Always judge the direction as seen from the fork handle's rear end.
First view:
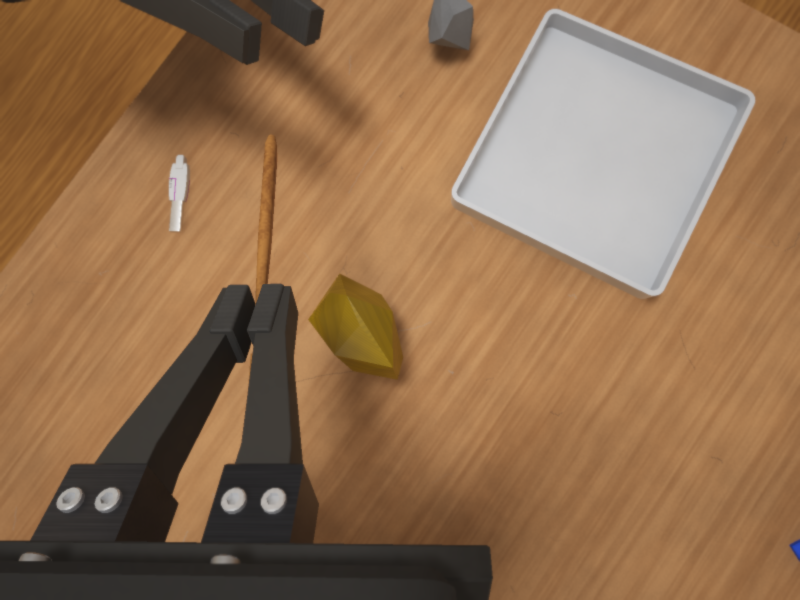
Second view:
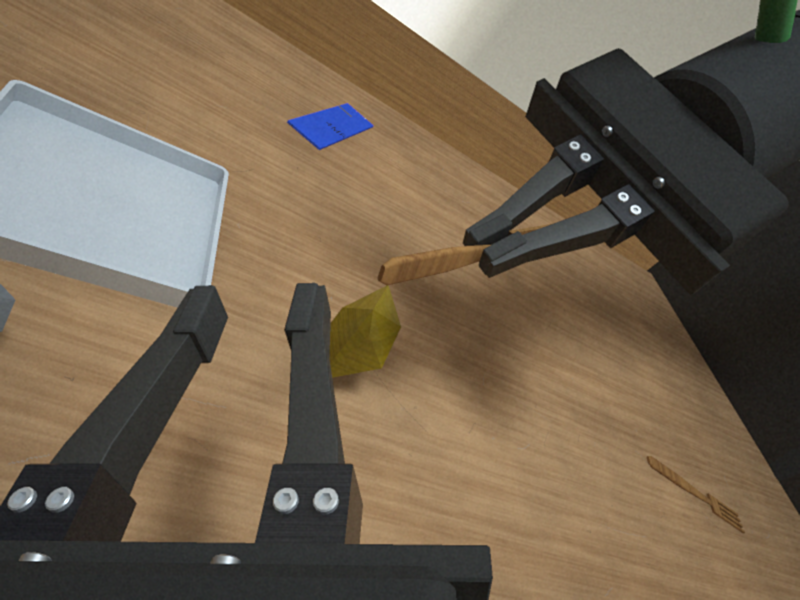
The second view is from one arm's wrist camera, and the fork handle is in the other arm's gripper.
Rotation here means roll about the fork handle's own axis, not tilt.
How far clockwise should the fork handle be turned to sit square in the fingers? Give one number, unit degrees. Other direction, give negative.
-16
